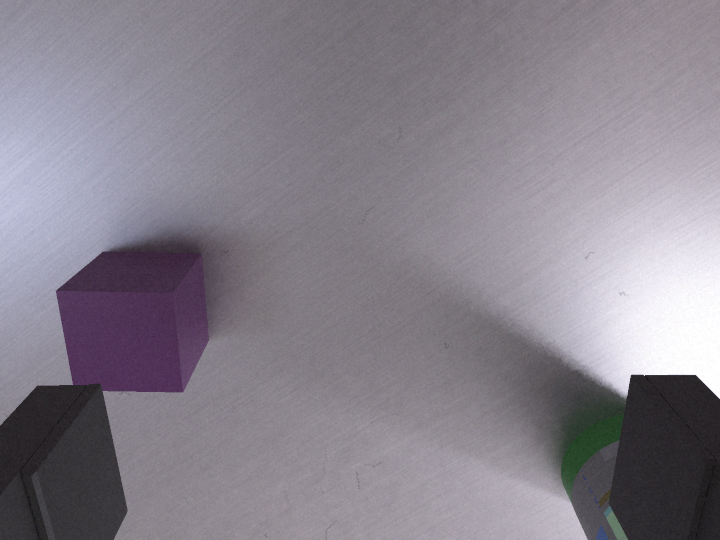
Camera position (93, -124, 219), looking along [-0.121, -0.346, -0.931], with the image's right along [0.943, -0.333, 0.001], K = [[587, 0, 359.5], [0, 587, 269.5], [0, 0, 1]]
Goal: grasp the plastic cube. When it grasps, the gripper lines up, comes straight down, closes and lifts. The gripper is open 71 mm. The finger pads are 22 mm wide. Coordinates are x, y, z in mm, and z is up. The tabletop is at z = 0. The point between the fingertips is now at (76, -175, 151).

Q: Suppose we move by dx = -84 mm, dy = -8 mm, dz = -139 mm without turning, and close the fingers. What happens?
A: It's held firmly, and lifts cleanly.

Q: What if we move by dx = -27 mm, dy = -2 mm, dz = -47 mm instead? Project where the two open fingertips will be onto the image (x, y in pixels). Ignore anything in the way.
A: (94, 353) and (413, 347)
